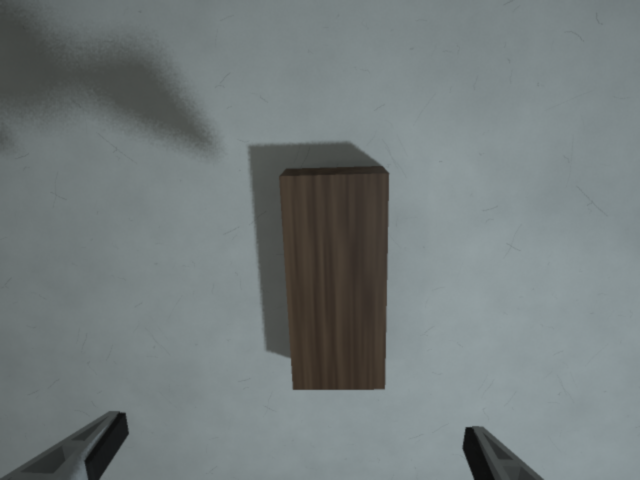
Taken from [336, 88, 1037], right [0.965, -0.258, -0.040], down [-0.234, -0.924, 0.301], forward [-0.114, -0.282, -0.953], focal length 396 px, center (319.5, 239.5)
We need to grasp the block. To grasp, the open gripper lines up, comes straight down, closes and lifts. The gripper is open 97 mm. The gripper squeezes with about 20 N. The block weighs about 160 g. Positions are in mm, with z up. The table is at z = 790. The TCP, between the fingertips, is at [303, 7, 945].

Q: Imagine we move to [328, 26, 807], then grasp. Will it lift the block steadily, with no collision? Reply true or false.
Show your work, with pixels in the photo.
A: Open fingertips: [267, 221] and [429, 225]
Their height above the table: 17 mm
Way in: clear.
The fingers overlap it by 15 mm from their tips.
Width at the pads: 59 mm
Once gripped, the pads press on it head-on.
Weight: about 160 g
Center of mass: [336, 281], 39 mm horizontally from the middle of where it's gripped
The pads can hold that.
Answer: true
